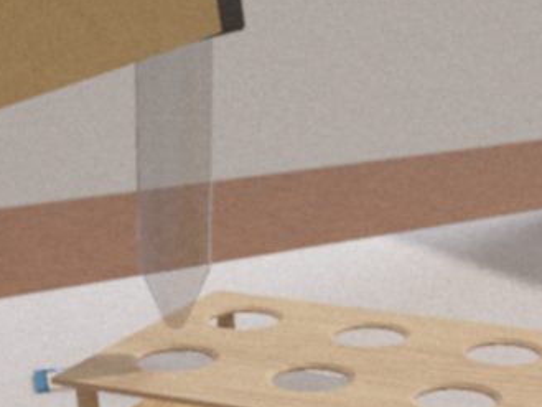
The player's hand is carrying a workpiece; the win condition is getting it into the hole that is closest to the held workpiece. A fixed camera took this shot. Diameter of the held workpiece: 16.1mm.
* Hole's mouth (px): x=175, y=357
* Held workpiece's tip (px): x=175, y=325
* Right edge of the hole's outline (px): x=214, y=355
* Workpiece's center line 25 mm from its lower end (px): x=174, y=221
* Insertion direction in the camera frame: [-0.02, 0.90, 0.43]
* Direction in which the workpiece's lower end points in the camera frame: [-0.09, 0.86, 0.50]
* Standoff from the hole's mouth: 7.8 mm
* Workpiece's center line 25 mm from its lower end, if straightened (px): x=167, y=218
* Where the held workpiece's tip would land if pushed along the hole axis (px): x=177, y=357
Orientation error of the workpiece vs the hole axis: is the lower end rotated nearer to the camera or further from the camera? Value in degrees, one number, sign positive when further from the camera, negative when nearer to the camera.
5
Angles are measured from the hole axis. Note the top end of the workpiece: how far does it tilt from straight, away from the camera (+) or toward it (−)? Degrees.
-5°
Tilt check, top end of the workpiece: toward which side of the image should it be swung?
Left
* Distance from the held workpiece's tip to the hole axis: 0.6 mm
